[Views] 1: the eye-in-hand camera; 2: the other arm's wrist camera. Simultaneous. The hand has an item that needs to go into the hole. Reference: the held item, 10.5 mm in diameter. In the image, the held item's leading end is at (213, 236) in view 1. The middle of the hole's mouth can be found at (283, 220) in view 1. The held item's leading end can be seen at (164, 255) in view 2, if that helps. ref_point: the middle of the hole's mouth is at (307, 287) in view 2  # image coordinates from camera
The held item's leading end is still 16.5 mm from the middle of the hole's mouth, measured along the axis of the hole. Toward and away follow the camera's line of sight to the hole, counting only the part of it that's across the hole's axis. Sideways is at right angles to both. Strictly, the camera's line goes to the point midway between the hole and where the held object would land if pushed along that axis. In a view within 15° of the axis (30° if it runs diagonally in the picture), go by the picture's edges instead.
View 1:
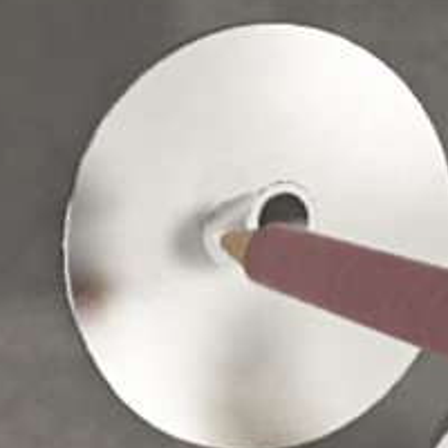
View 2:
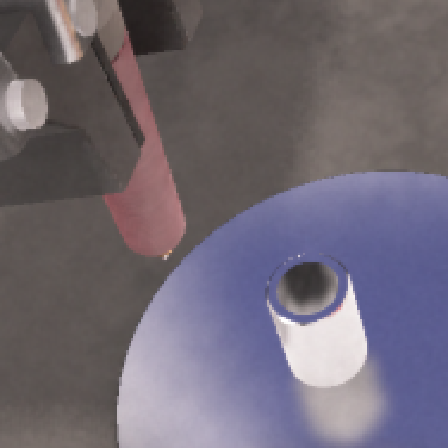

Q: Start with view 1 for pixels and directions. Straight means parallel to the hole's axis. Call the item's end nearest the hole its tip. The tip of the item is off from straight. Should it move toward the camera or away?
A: away

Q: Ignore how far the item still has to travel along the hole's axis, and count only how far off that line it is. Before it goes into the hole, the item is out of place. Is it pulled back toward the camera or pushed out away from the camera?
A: Pulled back

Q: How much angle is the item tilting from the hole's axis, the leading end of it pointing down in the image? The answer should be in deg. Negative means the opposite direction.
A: -18

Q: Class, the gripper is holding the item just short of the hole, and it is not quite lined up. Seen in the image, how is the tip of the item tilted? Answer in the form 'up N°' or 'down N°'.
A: up 18°
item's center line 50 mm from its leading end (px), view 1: (422, 305)
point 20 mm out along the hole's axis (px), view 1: (336, 207)
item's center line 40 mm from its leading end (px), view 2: (134, 177)
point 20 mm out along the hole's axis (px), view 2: (288, 226)
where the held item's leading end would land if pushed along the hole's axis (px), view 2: (187, 304)
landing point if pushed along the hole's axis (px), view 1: (181, 244)
